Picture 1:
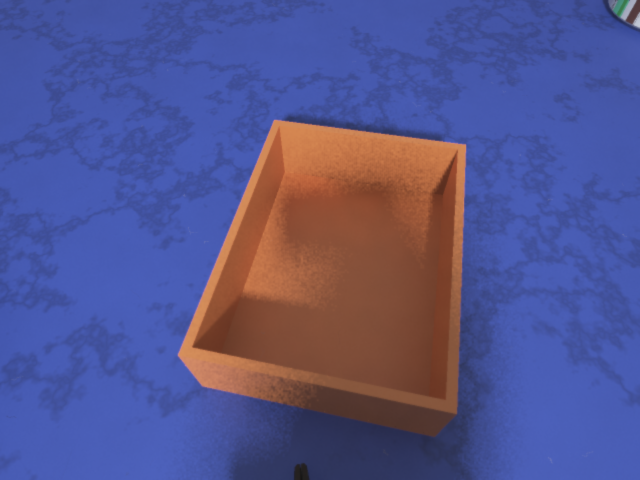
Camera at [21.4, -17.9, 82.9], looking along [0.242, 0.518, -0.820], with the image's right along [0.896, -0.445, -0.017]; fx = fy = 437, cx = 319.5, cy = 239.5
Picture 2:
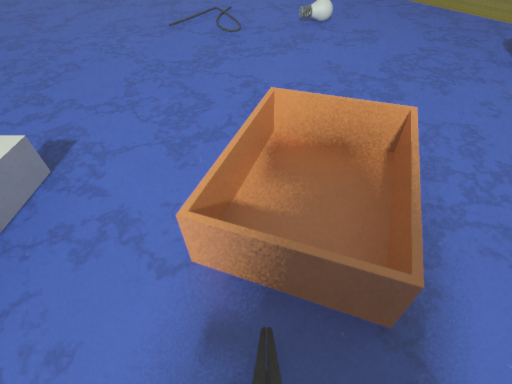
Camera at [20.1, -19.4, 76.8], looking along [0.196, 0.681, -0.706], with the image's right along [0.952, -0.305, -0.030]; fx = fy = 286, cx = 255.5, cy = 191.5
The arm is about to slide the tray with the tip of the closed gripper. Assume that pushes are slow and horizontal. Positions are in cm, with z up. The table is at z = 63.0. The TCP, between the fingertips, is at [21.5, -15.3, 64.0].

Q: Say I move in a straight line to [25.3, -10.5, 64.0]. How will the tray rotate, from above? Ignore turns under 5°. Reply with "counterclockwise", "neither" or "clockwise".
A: neither

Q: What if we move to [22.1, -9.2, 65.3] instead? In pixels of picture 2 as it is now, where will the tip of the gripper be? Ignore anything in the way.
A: [239, 207]
